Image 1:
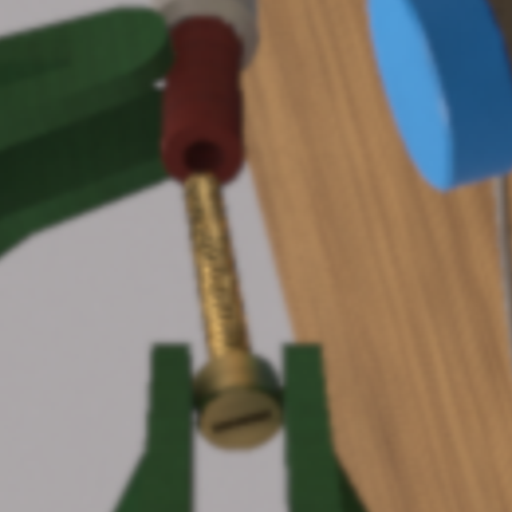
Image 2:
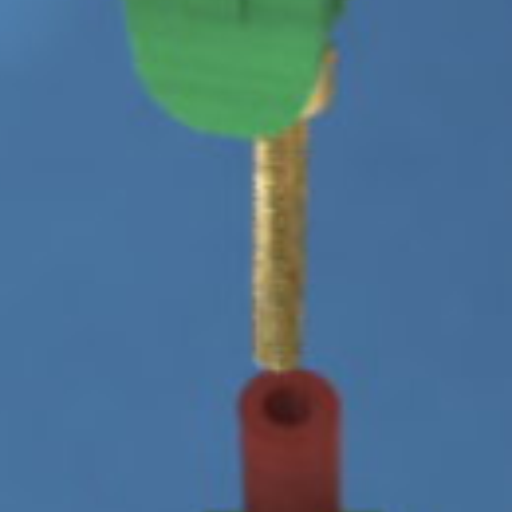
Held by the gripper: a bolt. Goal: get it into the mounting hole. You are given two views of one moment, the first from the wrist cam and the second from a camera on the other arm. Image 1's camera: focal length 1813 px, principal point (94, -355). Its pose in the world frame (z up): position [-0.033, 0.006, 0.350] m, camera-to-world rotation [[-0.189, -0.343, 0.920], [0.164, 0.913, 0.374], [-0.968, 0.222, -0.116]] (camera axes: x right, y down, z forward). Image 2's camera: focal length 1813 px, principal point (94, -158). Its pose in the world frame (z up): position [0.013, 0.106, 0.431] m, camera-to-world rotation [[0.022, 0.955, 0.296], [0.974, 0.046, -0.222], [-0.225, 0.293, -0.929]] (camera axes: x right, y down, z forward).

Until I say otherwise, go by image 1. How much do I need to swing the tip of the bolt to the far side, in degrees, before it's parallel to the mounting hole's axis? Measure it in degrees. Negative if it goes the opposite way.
1
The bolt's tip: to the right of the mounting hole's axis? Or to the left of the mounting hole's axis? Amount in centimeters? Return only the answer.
0.0 cm
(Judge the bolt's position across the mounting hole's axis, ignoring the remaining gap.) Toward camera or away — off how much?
1 mm toward the camera.
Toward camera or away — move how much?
1 mm away from the camera.
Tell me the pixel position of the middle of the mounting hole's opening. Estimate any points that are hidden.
(203, 157)
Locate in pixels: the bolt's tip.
(202, 189)
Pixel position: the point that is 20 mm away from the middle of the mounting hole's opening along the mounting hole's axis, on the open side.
(204, 354)
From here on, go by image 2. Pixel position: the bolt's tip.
(276, 354)
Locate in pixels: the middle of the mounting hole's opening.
(288, 405)
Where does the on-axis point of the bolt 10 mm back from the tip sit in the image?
(278, 218)
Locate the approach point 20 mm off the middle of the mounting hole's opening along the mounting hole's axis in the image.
(280, 156)
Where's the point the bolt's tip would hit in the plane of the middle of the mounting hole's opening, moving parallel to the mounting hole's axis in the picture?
(277, 404)
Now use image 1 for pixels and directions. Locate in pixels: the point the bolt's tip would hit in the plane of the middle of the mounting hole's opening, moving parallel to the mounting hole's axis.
(202, 150)
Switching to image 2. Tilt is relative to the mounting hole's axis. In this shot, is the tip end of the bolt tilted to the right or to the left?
It's tilted to the left.
